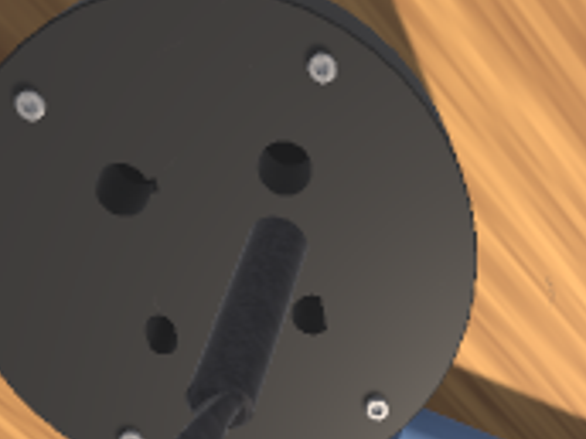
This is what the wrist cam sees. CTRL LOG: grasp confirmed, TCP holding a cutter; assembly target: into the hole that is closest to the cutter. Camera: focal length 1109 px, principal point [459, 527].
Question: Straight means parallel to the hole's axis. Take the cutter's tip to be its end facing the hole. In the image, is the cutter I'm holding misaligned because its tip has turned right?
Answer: Yes
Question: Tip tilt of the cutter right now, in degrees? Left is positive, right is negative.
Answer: -11°
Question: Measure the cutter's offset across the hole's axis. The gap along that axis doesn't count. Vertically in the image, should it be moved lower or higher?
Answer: Higher
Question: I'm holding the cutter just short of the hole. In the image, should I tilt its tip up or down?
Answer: Down
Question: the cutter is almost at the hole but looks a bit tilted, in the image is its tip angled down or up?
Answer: its tip is angled up.
